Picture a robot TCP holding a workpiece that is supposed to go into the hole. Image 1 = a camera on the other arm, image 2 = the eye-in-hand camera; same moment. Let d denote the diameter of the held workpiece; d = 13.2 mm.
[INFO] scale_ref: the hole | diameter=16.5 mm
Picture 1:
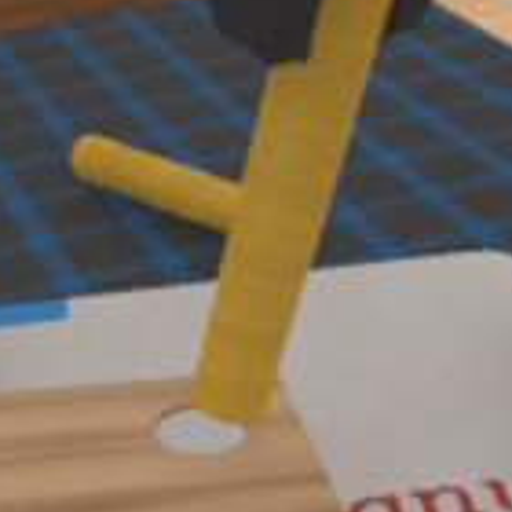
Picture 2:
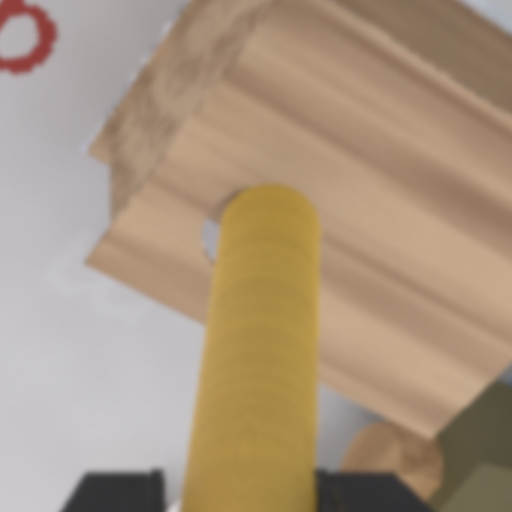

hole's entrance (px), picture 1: (200, 427)
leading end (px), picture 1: (228, 401)
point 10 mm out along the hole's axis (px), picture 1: (200, 378)
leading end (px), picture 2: (270, 230)
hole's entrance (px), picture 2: (259, 236)
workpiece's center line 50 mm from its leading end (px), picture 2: (253, 431)
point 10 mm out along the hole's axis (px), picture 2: (265, 278)
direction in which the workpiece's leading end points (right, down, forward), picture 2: [0.13, -0.59, 0.79]
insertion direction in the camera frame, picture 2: [0.00, -0.73, 0.69]
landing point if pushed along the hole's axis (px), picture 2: (264, 192)
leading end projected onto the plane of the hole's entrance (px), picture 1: (227, 445)
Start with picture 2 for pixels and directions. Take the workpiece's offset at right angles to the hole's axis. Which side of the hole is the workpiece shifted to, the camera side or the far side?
The camera side, 7.0 mm.
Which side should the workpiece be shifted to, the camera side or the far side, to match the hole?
The far side, 7.0 mm.
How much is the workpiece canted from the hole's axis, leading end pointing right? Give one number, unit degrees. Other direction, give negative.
5
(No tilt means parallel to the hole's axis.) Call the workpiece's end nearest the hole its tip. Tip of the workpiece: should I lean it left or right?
Left.
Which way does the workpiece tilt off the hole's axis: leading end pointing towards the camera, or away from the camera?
away
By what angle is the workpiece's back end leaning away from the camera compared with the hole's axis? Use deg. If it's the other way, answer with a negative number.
-11
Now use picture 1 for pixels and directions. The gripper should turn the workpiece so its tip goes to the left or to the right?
So the tip goes to the right.
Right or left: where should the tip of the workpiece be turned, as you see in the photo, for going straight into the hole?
right
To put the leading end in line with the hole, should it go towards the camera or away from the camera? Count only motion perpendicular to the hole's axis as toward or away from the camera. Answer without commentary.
away
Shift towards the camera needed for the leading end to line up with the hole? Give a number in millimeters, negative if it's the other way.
-5.3
